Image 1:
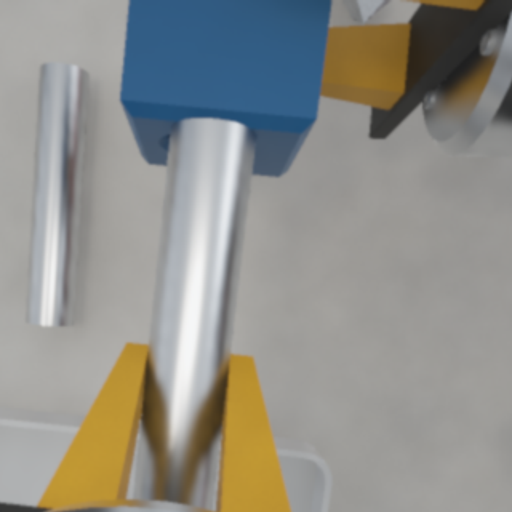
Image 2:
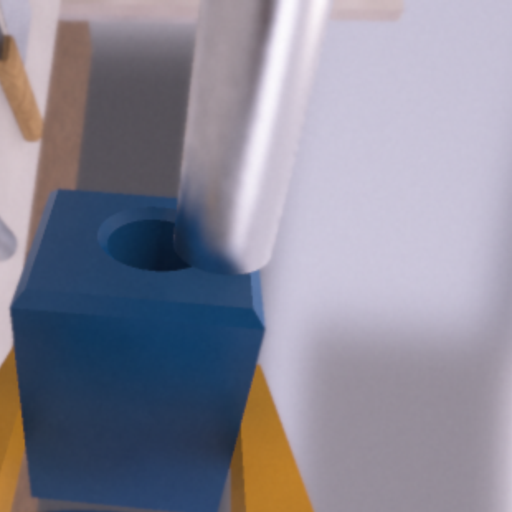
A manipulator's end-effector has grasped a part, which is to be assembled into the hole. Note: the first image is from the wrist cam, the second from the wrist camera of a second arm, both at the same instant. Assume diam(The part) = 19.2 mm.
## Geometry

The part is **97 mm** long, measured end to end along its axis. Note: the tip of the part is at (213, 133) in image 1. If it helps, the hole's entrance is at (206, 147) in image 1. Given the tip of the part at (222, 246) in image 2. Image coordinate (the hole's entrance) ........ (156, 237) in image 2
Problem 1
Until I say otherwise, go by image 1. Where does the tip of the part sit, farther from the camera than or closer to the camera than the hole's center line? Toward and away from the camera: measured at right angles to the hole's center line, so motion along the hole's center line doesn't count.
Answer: closer

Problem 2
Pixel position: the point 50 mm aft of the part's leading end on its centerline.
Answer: (188, 356)

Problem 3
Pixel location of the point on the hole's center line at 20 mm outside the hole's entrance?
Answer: (197, 231)

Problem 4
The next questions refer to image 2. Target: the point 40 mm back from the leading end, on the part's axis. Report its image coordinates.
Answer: (263, 12)

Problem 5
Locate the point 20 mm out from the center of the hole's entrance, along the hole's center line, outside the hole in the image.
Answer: (165, 136)

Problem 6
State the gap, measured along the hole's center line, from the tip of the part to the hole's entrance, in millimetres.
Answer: 0.2 mm

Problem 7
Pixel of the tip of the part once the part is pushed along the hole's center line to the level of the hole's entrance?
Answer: (222, 246)

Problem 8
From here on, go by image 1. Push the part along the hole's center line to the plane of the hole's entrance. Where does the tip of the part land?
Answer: (213, 132)

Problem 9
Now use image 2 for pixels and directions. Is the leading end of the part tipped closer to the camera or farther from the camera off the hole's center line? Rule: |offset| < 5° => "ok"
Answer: ok
